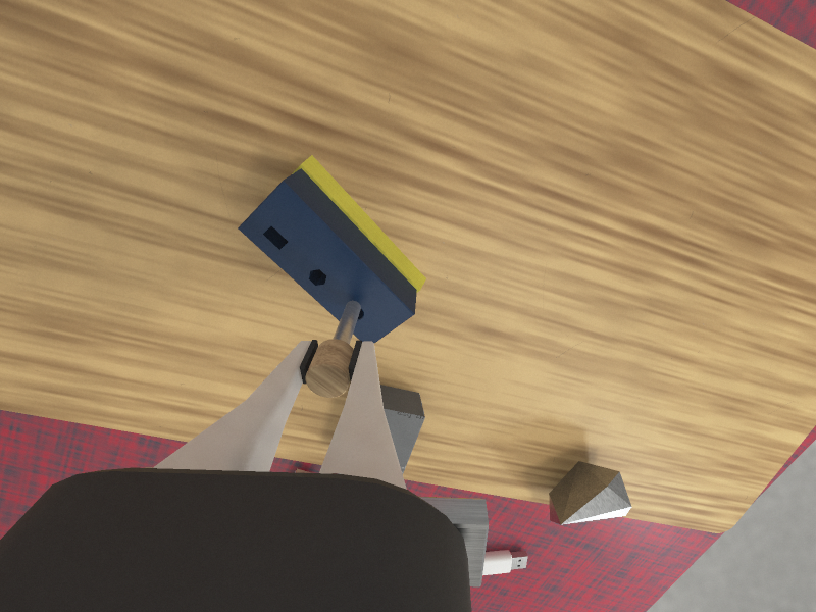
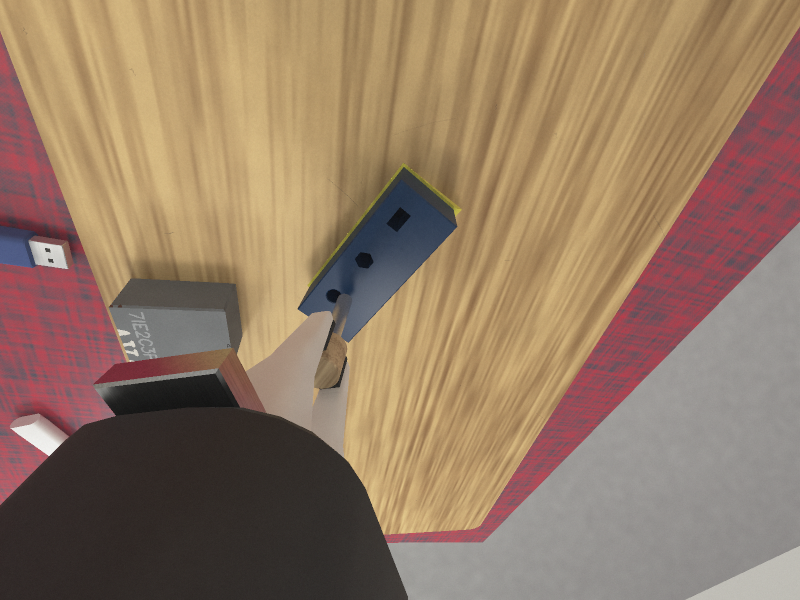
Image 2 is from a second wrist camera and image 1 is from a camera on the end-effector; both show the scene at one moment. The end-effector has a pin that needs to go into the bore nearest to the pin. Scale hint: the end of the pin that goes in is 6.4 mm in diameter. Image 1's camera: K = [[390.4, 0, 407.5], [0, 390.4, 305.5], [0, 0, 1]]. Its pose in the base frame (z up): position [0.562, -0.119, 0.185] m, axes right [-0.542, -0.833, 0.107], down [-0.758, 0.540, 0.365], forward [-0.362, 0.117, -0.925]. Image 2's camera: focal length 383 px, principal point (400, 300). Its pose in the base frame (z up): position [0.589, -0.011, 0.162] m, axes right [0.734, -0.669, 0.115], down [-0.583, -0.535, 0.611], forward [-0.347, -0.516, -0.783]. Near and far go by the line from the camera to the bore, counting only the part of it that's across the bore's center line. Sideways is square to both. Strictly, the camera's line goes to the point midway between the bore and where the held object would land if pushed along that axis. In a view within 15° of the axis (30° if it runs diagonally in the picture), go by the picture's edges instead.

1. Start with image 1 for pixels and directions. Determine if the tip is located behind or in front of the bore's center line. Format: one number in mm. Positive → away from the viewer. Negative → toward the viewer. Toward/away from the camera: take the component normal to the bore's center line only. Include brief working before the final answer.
Image 1: tip at (353, 306), bore at (355, 313)
Image 2: tip at (345, 299), bore at (333, 296)
Let g be the gap along the axis, d the offset away from image 1's camera, and s the offset to the right in image 1
s ≈ -1.9 mm
In image 1 it looks -2.7 mm out along the axis: 0.54 g + 0.84 d + 0.01 s = -2.7
In image 2 it looks 4.9 mm across the axis (right is positive): -0.97 d + 0.24 s = 4.9
Solving: g = 3.6 mm, d = -5.5 mm
Answer: -5.5
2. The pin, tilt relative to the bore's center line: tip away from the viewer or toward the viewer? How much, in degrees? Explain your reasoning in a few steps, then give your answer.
If it were straight, the pin would be seen about 32° from end-on
It's seen about 32° from end-on
Its back end leans 32 - 32 = 0°
Answer: 0 deg
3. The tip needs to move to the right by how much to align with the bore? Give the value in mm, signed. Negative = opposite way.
1.9
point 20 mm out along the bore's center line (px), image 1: (347, 339)
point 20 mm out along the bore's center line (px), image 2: (323, 321)
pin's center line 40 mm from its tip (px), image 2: (324, 357)
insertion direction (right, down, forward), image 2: [0.05, -0.50, 0.86]
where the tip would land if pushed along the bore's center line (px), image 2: (346, 295)
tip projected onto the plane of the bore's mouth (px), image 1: (355, 302)
